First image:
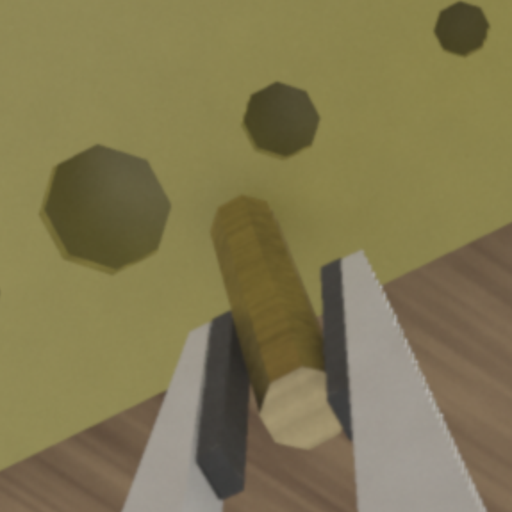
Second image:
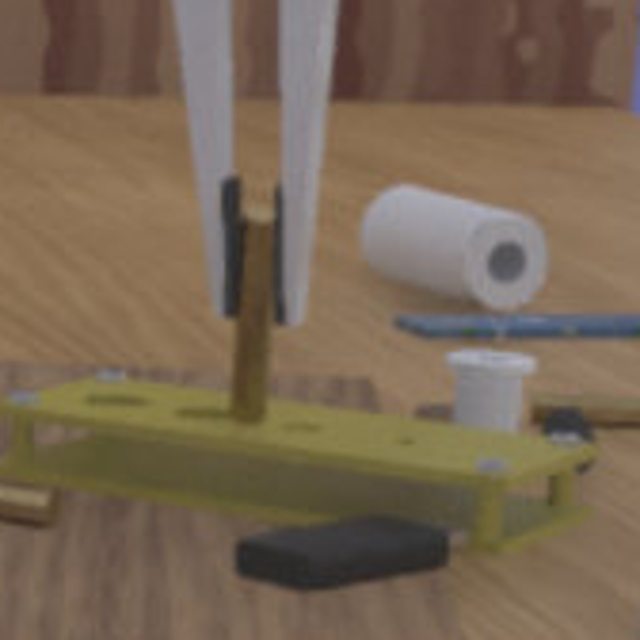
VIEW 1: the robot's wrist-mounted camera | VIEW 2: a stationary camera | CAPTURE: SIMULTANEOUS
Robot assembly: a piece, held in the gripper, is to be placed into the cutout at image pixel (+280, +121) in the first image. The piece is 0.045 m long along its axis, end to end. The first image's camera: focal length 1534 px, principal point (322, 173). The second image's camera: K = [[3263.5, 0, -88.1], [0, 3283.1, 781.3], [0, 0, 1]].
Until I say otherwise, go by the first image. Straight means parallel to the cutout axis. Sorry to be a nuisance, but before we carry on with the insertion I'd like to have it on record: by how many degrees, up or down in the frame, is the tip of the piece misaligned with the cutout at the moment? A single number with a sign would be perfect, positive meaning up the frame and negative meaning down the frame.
+8.1°

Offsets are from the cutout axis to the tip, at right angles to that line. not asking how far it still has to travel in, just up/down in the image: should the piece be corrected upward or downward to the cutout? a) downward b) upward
b

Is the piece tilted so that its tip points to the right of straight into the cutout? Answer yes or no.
no

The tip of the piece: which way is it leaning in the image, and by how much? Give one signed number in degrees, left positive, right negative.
12.5°

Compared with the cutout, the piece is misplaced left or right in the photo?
Left

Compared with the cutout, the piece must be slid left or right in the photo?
Right
